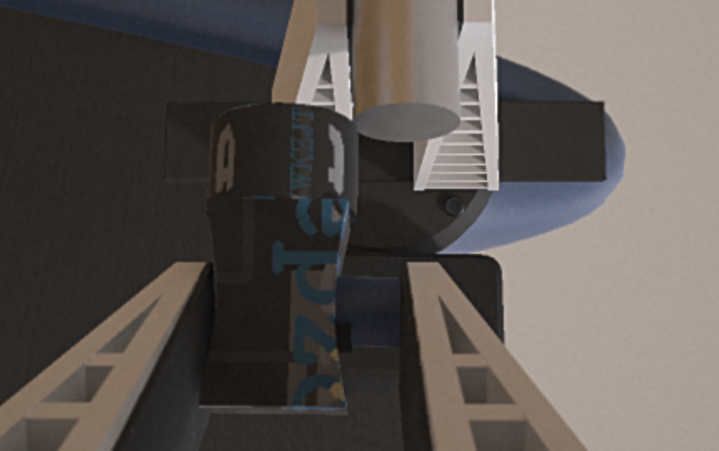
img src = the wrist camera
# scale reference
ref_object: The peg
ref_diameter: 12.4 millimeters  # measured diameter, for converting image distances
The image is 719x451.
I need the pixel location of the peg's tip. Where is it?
(406, 123)

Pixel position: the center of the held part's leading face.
(284, 127)

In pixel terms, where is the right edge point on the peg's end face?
(460, 123)

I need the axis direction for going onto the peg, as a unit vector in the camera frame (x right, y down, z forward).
[0.01, -0.96, 0.29]

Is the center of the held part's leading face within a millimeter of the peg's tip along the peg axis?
yes

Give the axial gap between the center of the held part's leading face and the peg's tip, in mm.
0.3

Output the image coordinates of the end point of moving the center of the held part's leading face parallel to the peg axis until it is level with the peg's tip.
(285, 125)

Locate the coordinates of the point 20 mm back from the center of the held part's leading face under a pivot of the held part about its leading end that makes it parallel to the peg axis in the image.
(280, 299)

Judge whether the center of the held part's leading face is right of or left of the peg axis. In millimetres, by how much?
14.0 mm left

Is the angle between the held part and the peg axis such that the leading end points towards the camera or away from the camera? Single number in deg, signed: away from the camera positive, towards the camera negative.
-1

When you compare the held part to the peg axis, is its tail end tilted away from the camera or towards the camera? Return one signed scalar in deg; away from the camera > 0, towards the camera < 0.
1

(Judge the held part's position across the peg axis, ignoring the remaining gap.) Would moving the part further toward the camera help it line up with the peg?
Yes

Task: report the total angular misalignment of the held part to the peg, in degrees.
1
